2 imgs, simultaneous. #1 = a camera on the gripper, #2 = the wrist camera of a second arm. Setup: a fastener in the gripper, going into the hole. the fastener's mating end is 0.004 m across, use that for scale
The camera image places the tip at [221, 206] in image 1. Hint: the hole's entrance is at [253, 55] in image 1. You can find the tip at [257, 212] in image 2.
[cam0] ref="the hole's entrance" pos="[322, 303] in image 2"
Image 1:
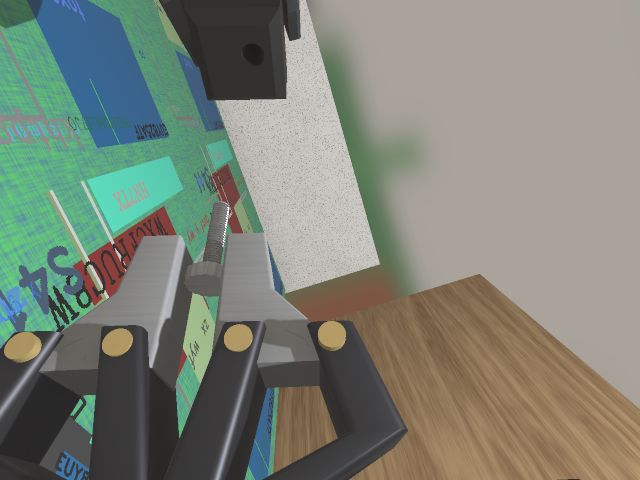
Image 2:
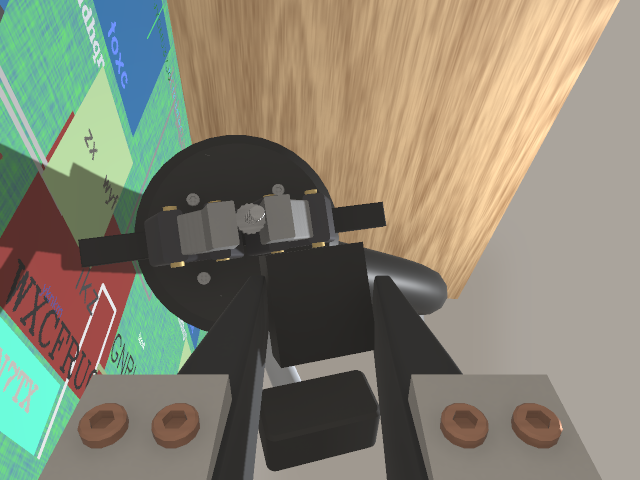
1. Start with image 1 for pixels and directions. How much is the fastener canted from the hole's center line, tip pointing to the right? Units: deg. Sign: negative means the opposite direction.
1

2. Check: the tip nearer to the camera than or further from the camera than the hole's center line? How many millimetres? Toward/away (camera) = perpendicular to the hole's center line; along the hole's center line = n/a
Further, 26.4 mm

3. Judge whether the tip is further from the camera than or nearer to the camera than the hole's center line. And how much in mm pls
Further, 26.4 mm
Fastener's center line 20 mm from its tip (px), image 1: [209, 278]
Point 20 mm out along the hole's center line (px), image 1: [246, 109]
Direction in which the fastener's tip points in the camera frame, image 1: [-0.02, -0.81, 0.59]
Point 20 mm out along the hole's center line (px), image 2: [306, 297]
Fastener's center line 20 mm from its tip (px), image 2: [250, 218]
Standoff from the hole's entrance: 22.8 mm
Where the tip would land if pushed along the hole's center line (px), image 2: [267, 202]
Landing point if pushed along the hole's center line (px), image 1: [230, 143]
